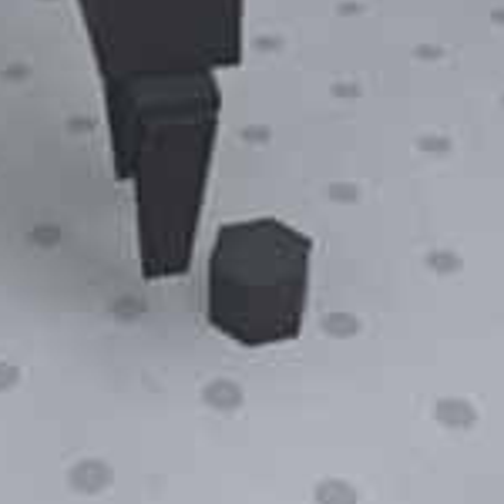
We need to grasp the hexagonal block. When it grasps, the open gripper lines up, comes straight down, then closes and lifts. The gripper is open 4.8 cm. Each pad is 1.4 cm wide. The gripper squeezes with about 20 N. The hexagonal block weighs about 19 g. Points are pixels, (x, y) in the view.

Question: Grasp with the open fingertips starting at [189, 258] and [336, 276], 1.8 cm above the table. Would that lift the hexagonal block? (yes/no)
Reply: yes
